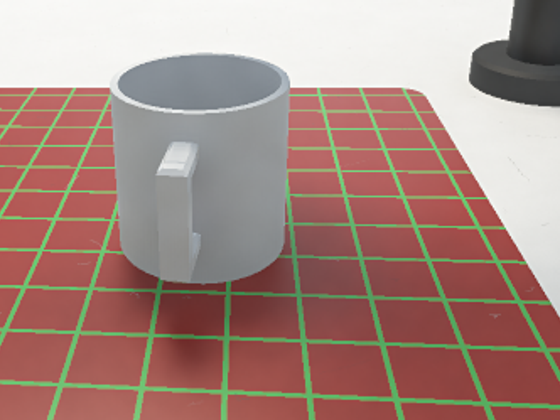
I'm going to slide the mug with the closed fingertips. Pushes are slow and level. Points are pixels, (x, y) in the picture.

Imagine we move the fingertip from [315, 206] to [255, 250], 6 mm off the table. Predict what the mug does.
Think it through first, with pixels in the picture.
In the picture, it goes mostly left.
The center of mass is at [198, 180]. Projected to the push's height, it's at [199, 231].
The push's line passes below the center of mass.
Pushing left, below the center of mass, turns it clockwise.
Answer: It slides, and turns clockwise by about 15° (seen from above).
